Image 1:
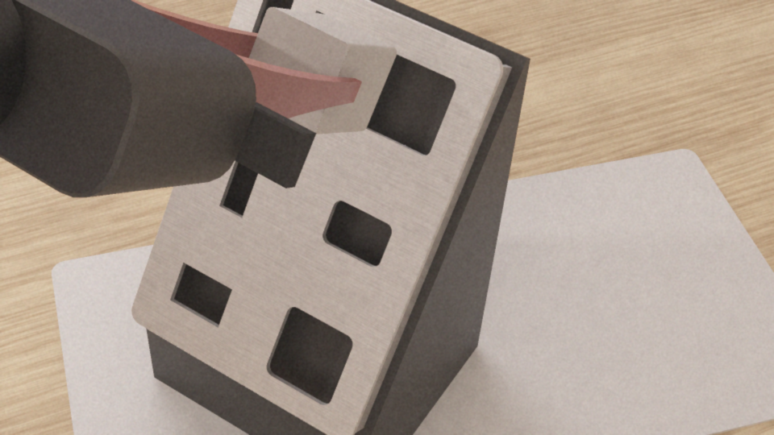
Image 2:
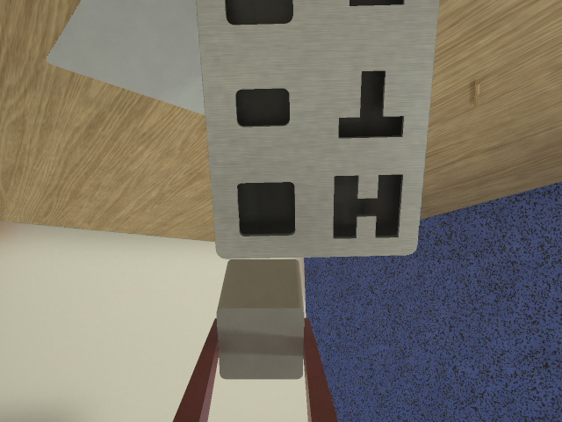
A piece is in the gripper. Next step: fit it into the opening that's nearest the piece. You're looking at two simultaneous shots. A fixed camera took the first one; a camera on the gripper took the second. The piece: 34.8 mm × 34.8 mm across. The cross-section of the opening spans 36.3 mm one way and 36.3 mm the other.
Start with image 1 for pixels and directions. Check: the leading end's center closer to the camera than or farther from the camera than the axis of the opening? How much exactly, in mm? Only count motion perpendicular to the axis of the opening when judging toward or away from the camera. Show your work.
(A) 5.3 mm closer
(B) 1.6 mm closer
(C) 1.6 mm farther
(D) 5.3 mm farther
Image 1: leading end at [343, 72], opening at [407, 104]
Image 2: leading end at [263, 290], opening at [266, 209]
Let g be the gap along the axis, d the offset away from image 1's camera, and s the offset downward in image 1
s ≈ -12.5 mm
In image 1 it looks 24.3 mm out along the axis: 0.39 g + 0.92 d + 0.03 s = 24.3
In image 2 it looks 39.8 mm out along the axis: 0.36 g - 0.44 d - 0.82 s = 39.8
Solving: g = 75.7 mm, d = -5.3 mm
=> A
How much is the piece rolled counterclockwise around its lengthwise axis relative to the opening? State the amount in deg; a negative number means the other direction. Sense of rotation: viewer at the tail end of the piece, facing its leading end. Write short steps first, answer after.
Across its leading end, its midline runs from [326, 114] to [360, 30]
Matched to the opening, that would run from [327, 114] to [359, 30]
So it's rolled about 1° clockwise
=> -1
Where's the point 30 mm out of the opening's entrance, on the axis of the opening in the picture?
[380, 104]
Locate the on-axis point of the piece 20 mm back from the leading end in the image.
[319, 71]
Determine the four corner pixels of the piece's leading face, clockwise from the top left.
[322, 12], [398, 49], [364, 133], [290, 95]
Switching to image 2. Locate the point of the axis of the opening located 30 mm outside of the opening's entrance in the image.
[265, 228]
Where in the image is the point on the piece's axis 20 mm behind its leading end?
[262, 314]
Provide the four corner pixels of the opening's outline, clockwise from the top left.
[236, 183], [294, 181], [295, 235], [239, 236]
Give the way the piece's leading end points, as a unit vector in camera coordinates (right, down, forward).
[0.00, -0.35, 0.93]
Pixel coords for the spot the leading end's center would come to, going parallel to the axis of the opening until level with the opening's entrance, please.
[267, 229]
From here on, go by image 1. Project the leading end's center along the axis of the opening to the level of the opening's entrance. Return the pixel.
[418, 75]
